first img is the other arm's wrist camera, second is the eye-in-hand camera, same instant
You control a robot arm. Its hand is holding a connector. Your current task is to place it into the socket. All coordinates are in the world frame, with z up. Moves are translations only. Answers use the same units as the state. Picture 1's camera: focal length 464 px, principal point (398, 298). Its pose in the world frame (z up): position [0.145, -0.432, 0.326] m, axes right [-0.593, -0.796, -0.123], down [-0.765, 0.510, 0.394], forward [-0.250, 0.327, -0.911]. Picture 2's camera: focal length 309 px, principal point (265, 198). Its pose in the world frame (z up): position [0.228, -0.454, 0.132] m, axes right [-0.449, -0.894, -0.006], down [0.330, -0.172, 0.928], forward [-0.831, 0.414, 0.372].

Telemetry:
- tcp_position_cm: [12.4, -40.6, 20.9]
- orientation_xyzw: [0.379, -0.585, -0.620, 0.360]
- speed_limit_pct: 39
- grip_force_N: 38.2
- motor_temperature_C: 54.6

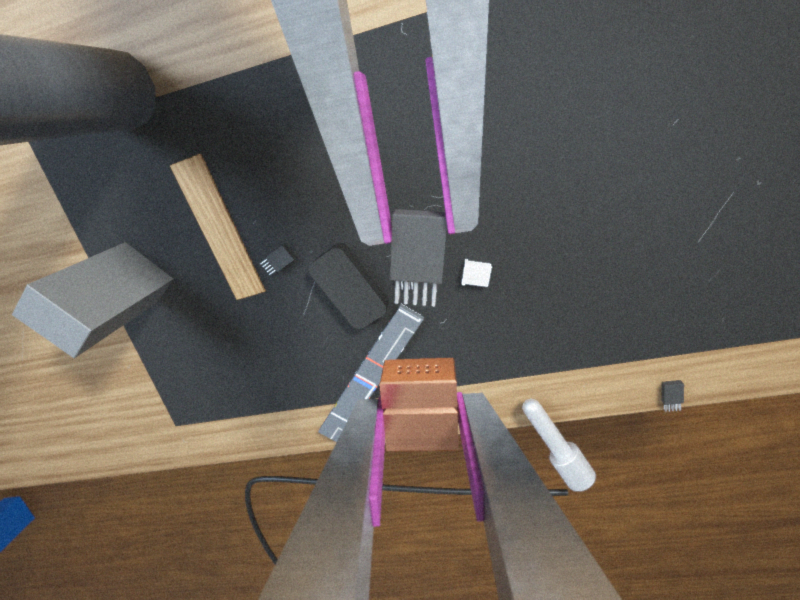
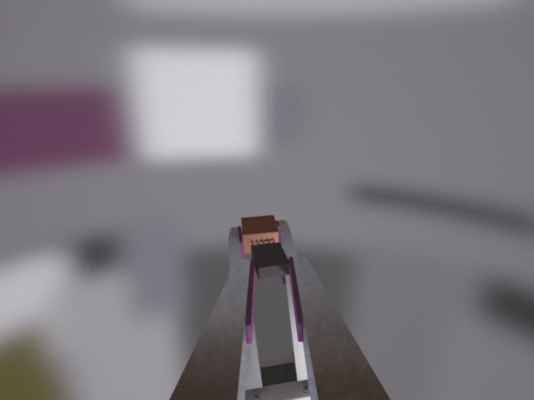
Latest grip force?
38.2 N
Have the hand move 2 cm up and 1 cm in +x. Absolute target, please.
[13.4, -40.6, 22.9]
